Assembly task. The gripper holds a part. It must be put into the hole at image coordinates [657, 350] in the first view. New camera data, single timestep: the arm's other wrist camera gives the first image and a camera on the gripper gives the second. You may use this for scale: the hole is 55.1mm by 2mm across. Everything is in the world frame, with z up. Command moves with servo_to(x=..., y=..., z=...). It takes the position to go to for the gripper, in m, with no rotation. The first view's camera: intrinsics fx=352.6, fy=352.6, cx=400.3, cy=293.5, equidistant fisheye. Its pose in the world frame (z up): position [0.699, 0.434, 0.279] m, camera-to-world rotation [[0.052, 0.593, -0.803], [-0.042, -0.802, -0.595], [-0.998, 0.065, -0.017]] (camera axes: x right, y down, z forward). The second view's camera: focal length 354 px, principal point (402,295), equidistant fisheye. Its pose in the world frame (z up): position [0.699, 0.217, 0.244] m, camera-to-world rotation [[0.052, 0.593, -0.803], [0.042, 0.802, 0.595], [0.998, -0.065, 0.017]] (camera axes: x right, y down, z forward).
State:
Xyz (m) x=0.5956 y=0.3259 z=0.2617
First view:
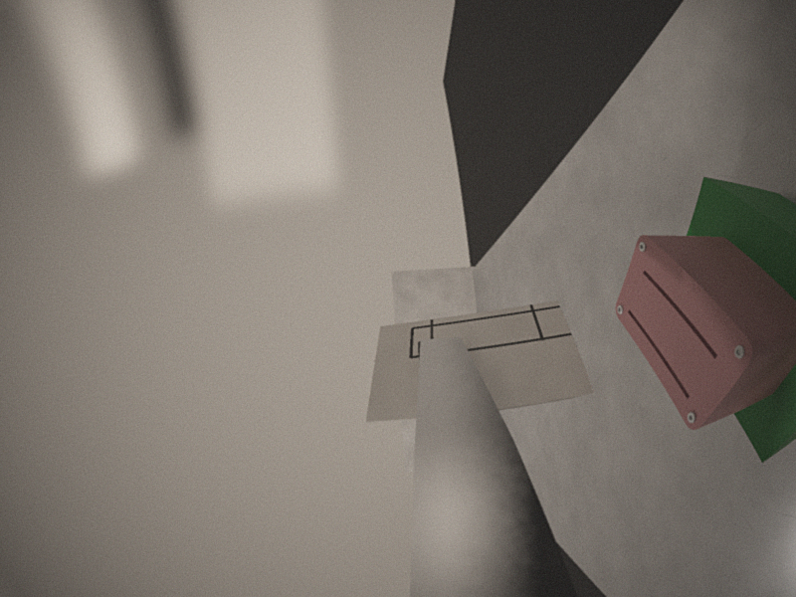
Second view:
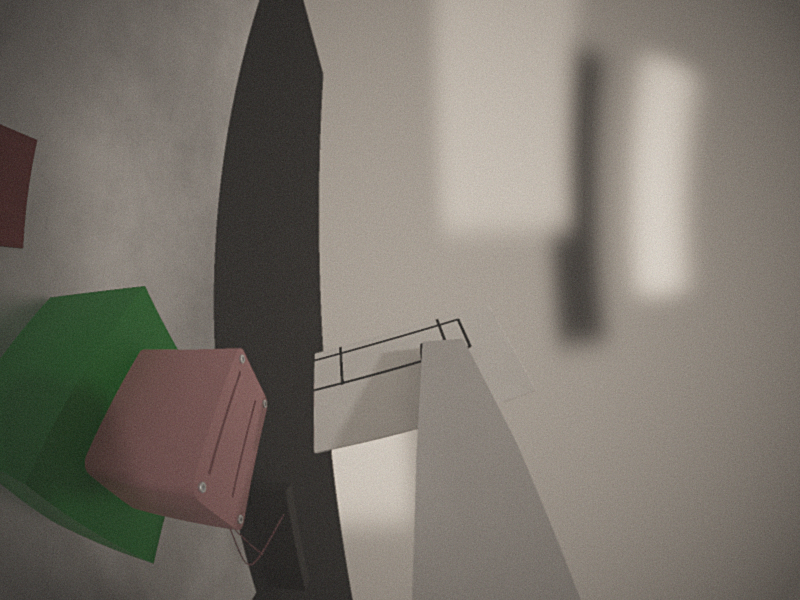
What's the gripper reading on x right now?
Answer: 0.5956
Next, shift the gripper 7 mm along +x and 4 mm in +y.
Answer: servo_to(x=0.6026, y=0.3299, z=0.2617)
